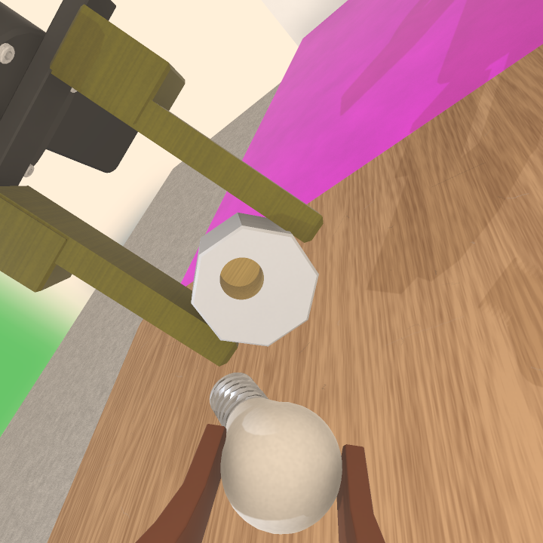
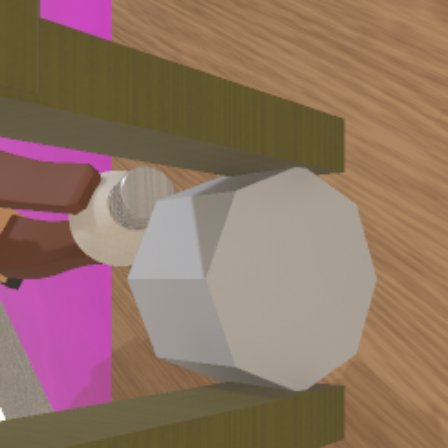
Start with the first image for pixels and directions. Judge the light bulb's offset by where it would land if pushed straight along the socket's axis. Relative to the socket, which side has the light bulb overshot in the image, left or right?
Left
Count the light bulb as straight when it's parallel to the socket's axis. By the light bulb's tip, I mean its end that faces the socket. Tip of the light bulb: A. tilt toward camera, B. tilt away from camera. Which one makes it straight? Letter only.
B
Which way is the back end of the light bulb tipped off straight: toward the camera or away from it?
The back end is tipped away from the camera.
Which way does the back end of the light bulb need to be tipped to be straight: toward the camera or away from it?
The back end needs to be tipped toward the camera.
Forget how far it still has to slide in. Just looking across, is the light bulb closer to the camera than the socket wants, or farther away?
farther away
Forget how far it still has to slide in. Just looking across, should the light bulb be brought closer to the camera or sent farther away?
closer
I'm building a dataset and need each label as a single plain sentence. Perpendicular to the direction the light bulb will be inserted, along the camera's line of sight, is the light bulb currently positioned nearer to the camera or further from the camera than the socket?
It is positioned further from the camera.
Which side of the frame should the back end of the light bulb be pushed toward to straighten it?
Left
